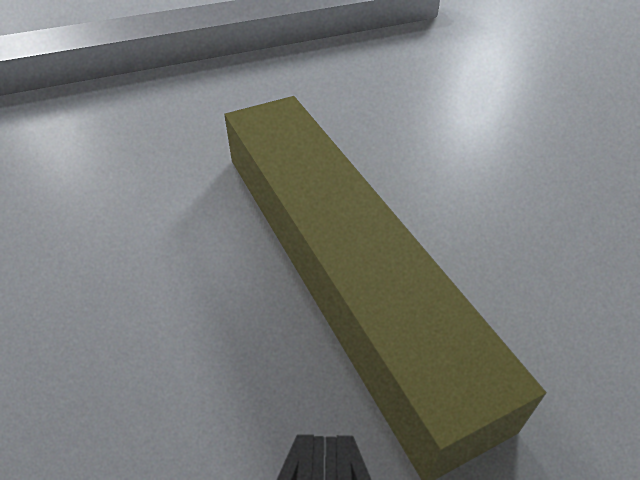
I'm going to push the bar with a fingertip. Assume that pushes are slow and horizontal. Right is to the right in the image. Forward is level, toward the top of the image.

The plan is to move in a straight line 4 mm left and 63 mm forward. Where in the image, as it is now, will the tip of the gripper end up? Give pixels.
[308, 222]

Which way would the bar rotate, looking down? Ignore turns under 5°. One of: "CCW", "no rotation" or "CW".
no rotation
